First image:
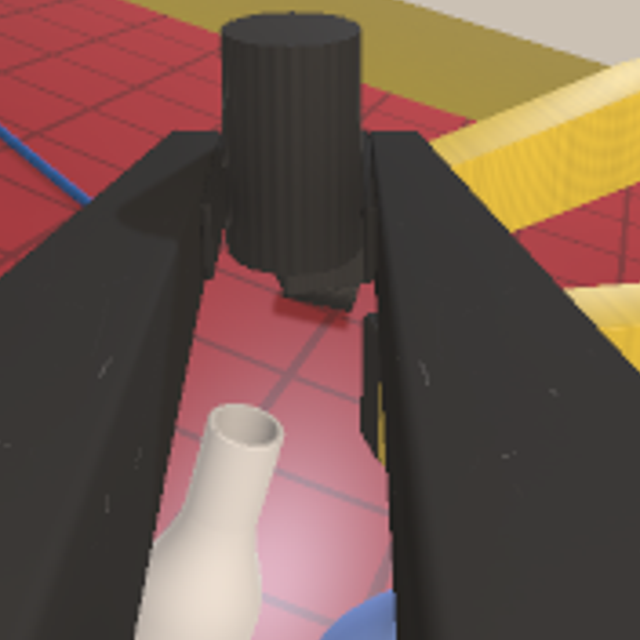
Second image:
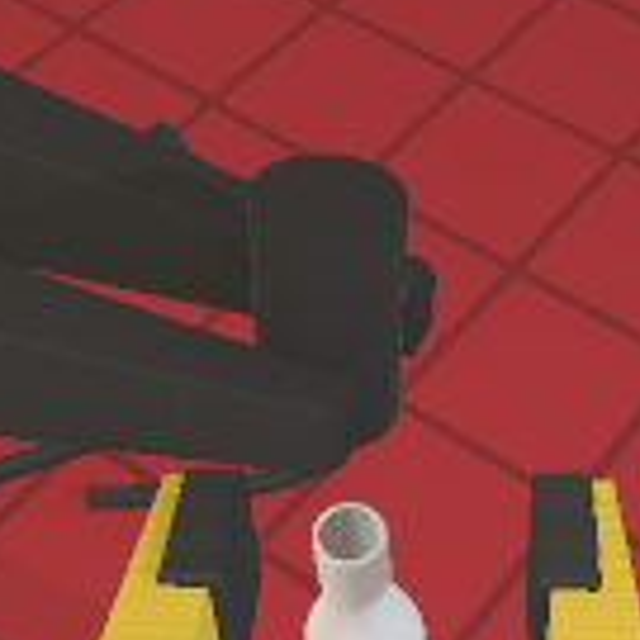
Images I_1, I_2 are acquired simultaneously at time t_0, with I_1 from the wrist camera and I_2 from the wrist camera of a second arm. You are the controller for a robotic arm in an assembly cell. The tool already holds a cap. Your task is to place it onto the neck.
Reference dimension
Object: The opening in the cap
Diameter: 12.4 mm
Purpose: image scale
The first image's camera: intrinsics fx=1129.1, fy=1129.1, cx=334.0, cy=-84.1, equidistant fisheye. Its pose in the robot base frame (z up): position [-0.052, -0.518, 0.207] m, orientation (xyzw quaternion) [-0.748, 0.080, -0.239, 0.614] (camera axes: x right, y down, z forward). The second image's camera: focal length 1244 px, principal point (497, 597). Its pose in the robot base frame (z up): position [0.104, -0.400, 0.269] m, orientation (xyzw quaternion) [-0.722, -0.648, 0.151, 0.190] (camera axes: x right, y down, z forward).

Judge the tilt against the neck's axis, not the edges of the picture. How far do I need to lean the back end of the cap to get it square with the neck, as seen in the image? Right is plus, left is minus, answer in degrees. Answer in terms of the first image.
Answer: 15°
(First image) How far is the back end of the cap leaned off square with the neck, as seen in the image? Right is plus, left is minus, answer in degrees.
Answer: -15°
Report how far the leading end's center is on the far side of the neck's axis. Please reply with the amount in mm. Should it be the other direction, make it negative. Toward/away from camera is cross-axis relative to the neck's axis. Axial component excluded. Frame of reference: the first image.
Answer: -0.6
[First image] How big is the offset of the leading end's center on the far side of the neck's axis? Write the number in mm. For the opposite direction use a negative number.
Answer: -0.6
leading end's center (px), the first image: (293, 246)
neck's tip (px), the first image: (246, 425)
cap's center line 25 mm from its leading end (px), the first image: (291, 53)
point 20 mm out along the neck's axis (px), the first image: (283, 300)
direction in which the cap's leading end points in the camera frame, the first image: [0.00, 0.99, 0.15]
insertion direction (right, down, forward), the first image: [-0.26, 0.96, 0.13]
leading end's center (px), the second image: (328, 406)
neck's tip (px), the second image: (349, 534)
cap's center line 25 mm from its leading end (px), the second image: (328, 219)
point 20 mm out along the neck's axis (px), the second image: (337, 451)
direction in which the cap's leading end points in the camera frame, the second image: [-0.10, 0.67, 0.73]
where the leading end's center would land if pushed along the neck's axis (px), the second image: (347, 528)
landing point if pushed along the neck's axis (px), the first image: (241, 426)
